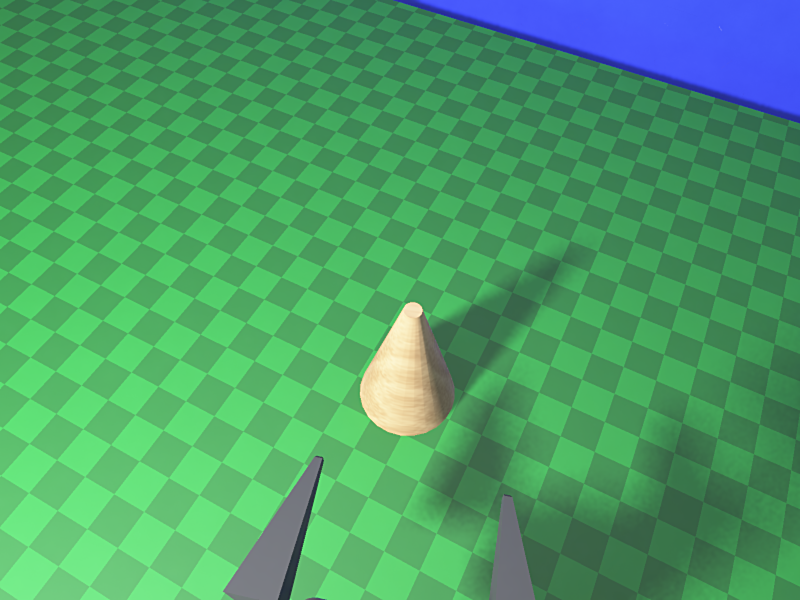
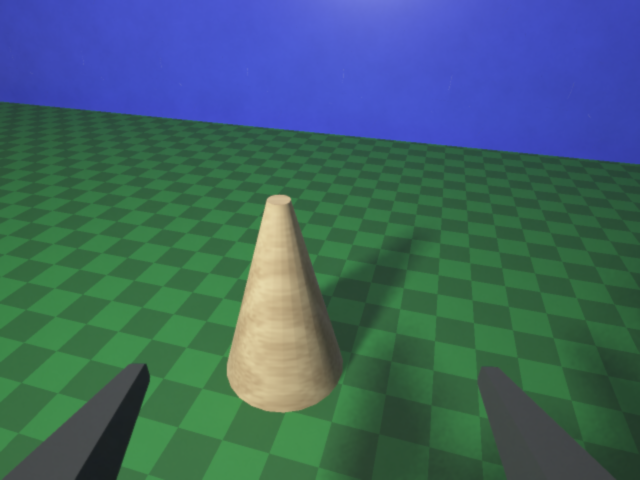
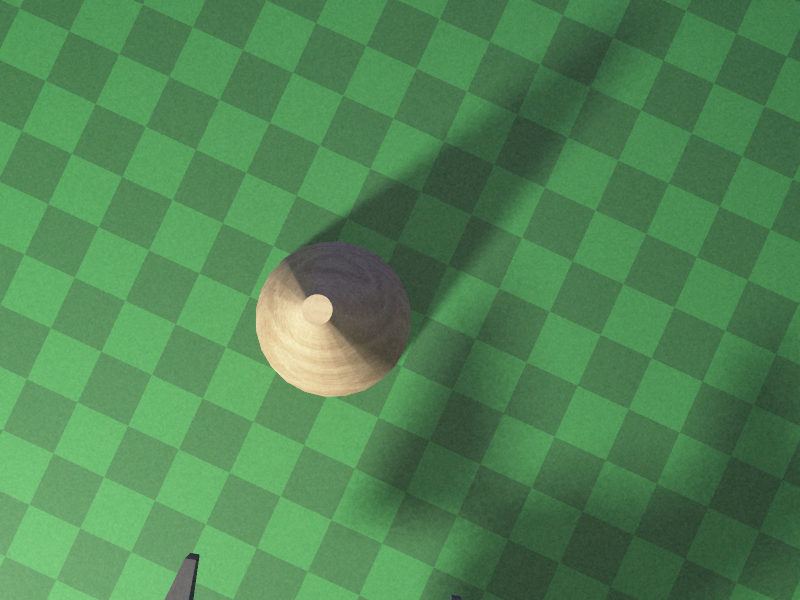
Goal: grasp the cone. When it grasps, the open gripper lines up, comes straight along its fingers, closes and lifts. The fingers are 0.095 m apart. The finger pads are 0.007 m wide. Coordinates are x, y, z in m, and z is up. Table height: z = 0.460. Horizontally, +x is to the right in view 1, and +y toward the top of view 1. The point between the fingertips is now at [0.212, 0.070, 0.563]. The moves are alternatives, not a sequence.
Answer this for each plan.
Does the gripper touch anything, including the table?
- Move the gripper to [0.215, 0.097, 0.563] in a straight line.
No.
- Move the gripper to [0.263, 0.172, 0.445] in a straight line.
Yes.
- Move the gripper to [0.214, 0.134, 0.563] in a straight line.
No.
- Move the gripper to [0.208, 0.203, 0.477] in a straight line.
Yes.
